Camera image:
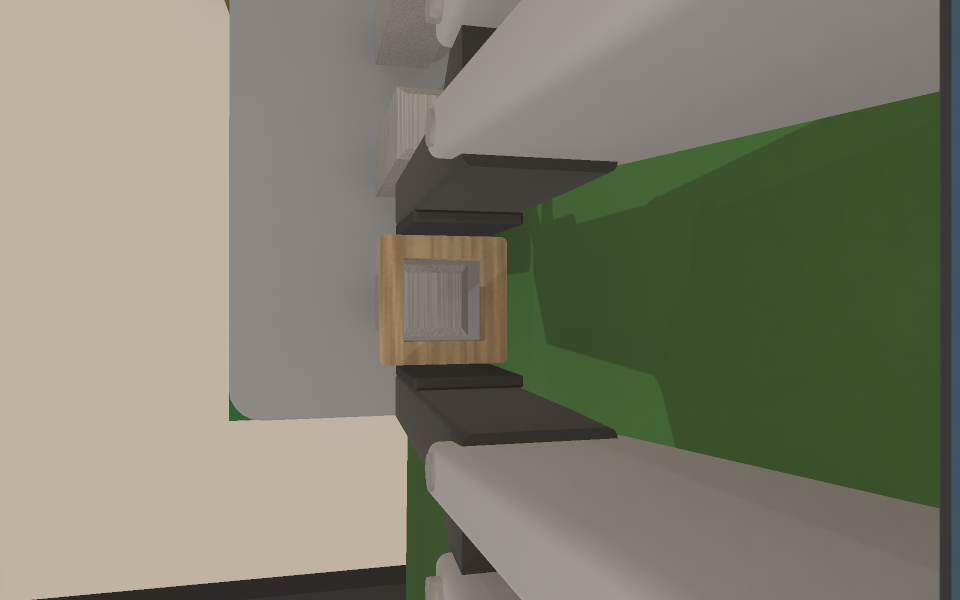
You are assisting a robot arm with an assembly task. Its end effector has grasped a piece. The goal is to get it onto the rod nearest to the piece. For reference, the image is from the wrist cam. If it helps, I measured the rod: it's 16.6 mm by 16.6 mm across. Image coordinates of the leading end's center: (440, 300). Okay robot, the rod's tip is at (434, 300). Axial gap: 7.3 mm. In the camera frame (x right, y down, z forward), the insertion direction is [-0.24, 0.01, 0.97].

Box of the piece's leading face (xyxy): [378, 236, 500, 363]
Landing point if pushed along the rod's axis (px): (434, 300)
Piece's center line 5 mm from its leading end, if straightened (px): (445, 299)
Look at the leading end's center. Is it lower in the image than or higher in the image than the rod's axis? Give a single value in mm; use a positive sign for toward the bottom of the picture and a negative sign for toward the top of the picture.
0.0
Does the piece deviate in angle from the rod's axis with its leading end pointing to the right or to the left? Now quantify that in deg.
0°
